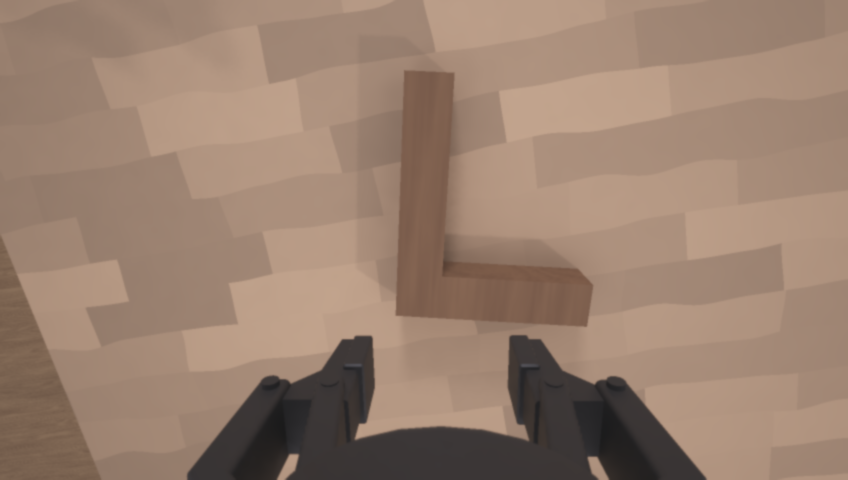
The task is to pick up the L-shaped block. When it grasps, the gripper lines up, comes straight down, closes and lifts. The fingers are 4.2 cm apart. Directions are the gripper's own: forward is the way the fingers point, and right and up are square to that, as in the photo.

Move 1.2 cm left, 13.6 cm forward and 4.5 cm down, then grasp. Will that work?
No.
